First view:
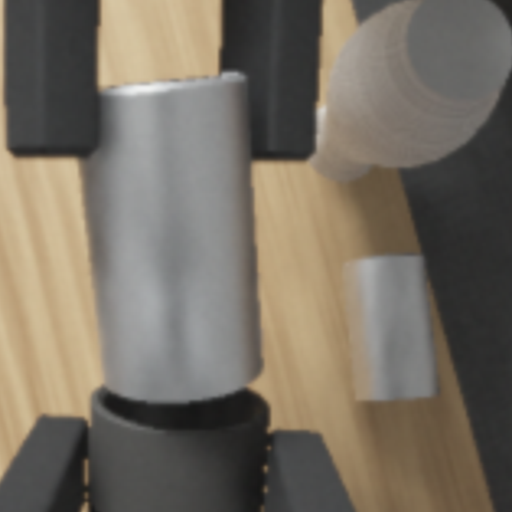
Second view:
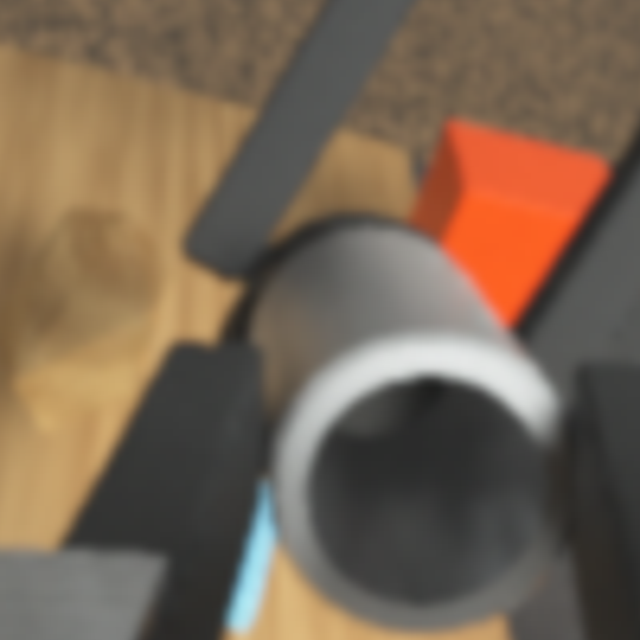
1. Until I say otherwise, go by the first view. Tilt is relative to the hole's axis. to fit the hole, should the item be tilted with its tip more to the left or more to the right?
left

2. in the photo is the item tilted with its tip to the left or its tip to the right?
right

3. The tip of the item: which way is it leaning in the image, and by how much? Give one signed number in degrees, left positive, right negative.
-8°

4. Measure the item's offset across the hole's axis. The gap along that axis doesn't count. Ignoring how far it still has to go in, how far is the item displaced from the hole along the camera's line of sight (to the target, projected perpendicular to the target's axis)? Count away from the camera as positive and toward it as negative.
-6.9 mm

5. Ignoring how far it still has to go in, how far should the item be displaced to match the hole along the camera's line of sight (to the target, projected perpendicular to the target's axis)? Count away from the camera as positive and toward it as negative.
+6.9 mm

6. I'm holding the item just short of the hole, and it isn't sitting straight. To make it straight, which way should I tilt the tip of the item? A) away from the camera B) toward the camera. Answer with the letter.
B

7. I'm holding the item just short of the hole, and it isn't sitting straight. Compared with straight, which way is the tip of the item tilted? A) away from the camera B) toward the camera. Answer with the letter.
A

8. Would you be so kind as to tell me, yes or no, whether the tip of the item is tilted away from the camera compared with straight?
Yes
